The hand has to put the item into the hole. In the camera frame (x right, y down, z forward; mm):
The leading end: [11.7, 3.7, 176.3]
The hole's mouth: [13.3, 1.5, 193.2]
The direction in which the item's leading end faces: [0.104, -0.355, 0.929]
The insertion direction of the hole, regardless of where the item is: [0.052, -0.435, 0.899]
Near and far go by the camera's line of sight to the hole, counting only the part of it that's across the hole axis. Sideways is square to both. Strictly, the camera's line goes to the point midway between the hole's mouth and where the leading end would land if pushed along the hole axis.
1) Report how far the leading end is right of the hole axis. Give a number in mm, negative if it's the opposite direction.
-0.5
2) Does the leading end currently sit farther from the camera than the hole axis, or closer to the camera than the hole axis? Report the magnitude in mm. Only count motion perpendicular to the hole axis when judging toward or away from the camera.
Closer, 5.3 mm
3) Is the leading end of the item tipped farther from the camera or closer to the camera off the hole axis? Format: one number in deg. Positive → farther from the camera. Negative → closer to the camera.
+5
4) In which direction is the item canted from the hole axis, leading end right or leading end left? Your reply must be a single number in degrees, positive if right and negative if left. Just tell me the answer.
+3
